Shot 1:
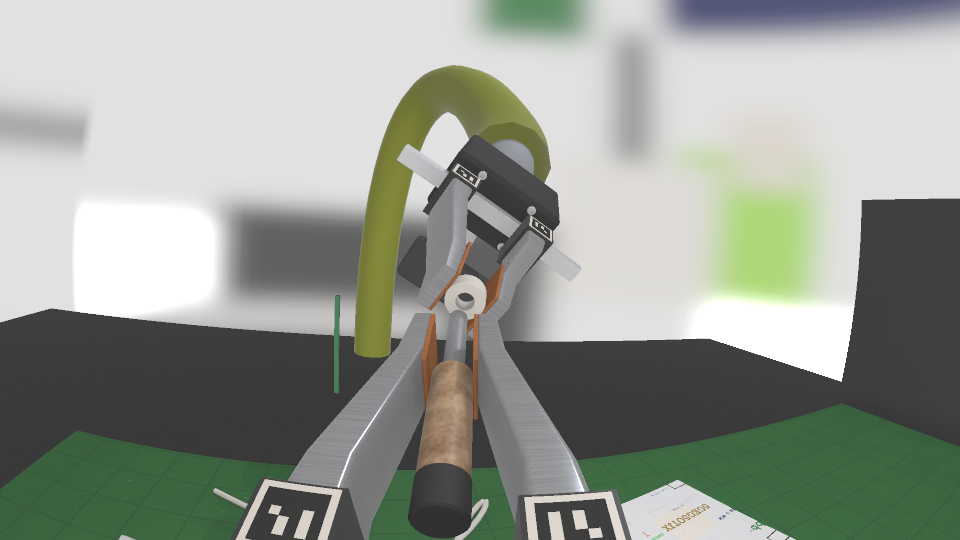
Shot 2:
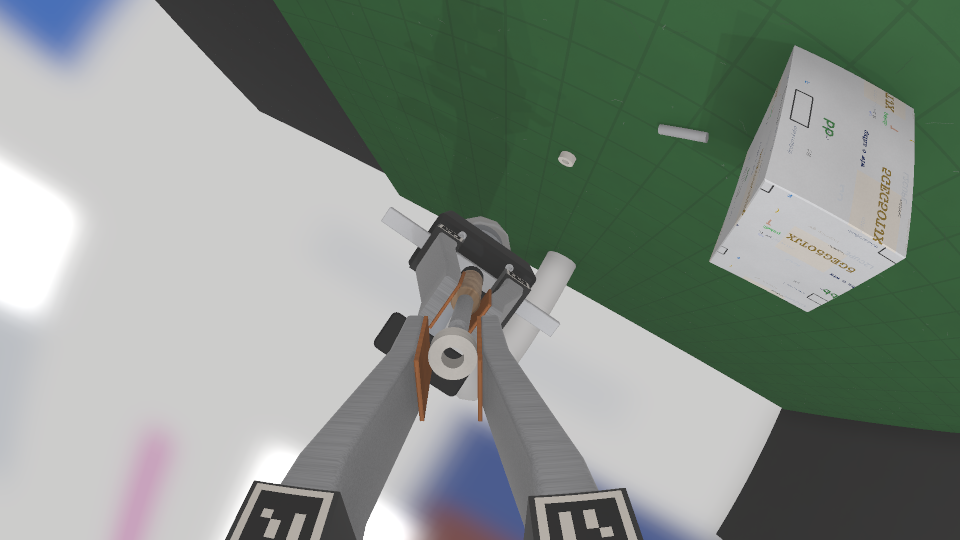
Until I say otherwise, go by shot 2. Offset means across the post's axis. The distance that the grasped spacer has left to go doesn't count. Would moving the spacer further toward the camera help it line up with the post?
Yes
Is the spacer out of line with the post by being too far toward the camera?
No
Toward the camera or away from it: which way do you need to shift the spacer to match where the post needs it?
Toward
